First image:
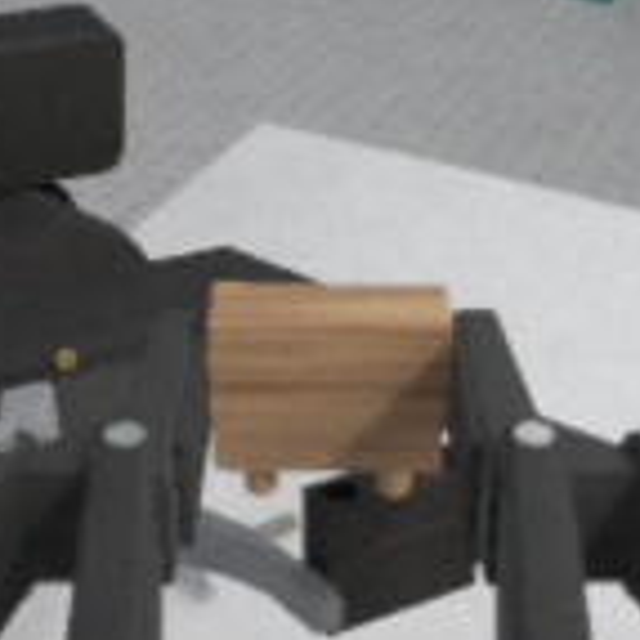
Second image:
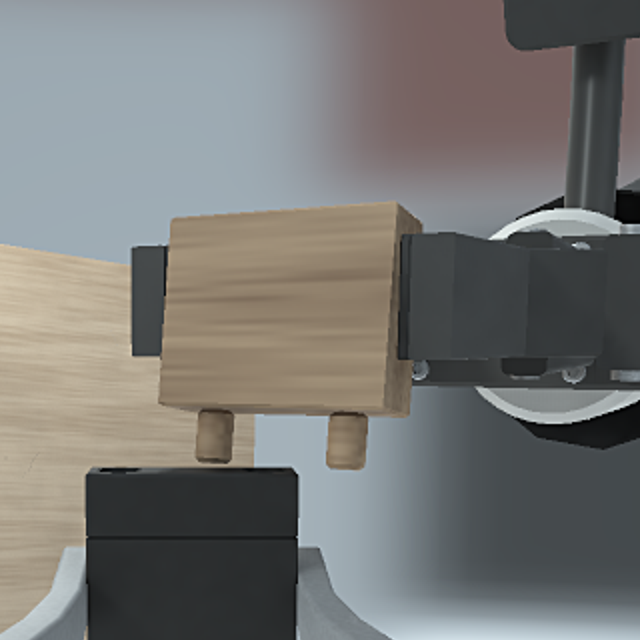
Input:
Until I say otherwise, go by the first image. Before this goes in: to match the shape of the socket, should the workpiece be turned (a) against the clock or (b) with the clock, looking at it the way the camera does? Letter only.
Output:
a
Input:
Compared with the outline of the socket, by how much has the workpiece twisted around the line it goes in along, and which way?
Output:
Clockwise, 30°.
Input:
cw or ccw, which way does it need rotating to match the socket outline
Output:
ccw
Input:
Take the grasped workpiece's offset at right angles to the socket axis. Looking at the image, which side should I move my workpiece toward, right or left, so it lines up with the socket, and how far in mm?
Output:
Right, 10.2 mm
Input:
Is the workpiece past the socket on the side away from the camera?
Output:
No
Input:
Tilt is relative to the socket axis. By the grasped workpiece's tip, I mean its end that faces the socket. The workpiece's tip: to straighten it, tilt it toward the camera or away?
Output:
Toward, by 9°.
